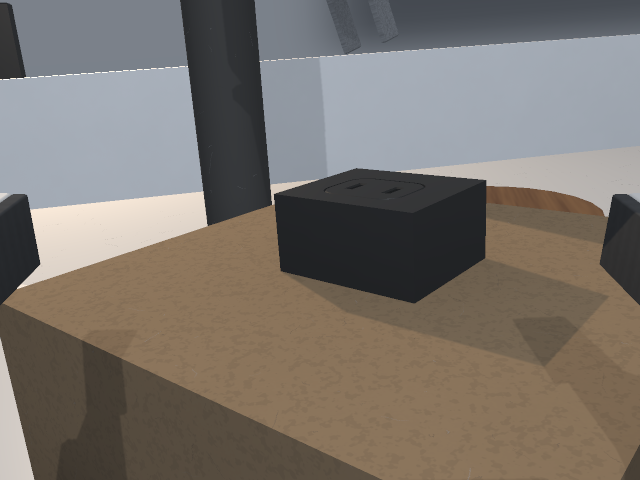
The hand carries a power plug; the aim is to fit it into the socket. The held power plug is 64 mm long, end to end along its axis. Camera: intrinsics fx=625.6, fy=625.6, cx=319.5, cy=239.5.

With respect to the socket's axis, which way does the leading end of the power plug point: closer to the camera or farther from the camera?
Farther
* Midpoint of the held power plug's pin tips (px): [371, 45]
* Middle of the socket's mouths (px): [374, 188]
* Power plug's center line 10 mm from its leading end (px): [359, 7]
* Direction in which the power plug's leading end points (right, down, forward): [0.34, 0.88, 0.34]
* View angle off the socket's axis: 77.1°
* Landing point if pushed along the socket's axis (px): [376, 187]
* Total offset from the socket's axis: 0.001 m
